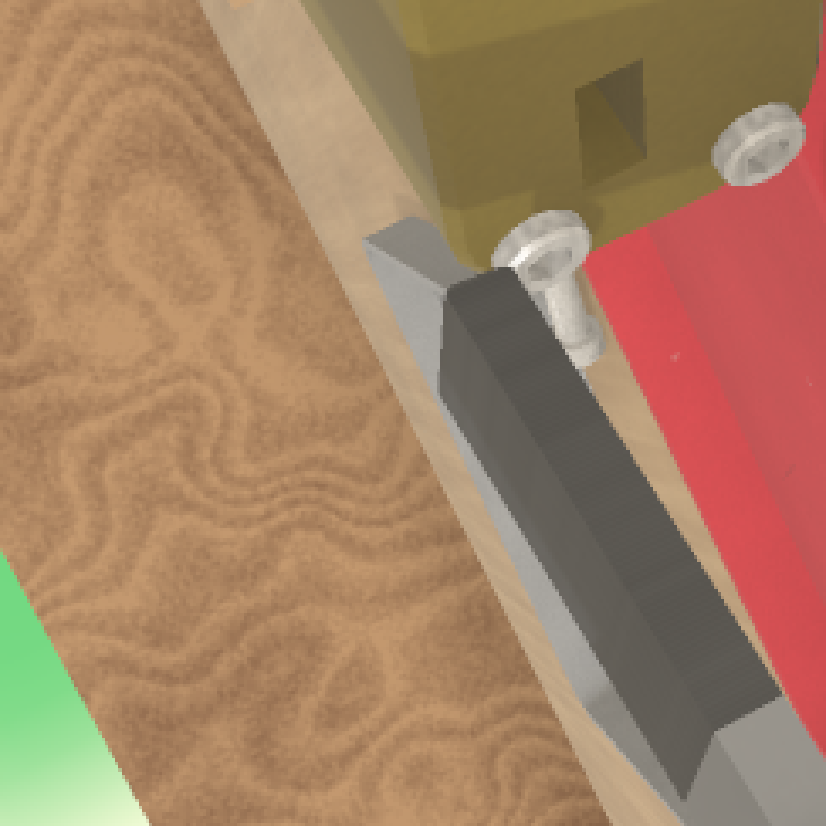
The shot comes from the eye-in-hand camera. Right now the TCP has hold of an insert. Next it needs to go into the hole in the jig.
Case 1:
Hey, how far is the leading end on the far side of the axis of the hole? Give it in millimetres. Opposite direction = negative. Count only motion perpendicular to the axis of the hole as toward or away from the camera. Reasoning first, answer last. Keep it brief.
Leading end at [467, 321], hole at [612, 126]
Gap along the axis ≈ 8.9 mm
Pushed straight in, it lands at [397, 205]
Its miss has a component of 46.8 px toward the camera
Scale that way ≈ 8.52 px/mm
Offset = 46.8 / 8.52 = 5.5 mm
Answer: -5.5
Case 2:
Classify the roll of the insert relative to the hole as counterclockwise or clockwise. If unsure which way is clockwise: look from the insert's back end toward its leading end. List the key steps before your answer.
Across its leading end, its midline runs from [446, 330] to [488, 313]
Matched to the hole, that would run from [446, 332] to [488, 311]
So it's rolled about 9° clockwise
Answer: Clockwise
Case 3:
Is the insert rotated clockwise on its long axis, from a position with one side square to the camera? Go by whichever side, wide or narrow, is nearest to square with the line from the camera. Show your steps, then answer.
Across its leading end, its midline runs from [446, 330] to [488, 313]
Square to the camera, that would run from [447, 334] to [488, 309]
So it's rolled about 18° clockwise
Answer: Yes
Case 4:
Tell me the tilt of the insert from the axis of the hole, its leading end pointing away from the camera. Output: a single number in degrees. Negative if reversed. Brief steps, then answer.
Leading end at [467, 321]
30 mm back along its center line: [742, 768]
If it were straight, that would be at [737, 770]
The difference has a component of 1.6 px away from the camera
At about 4.45 px/mm, that's 1.6 / 4.45 = 0.4 mm
Its back end leans asin(0.4 / 30) = 1° that way, so its leading end points toward the camera
Answer: -1
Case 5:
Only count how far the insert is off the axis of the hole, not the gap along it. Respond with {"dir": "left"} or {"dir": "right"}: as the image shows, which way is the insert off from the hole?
{"dir": "left"}
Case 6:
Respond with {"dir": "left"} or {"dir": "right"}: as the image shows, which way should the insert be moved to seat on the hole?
{"dir": "right"}
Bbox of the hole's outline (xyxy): [575, 57, 646, 189]
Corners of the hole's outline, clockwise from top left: [575, 89], [642, 57], [646, 159], [584, 189]
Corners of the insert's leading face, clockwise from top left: [449, 286], [493, 268], [484, 354], [443, 372]
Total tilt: 1 deg
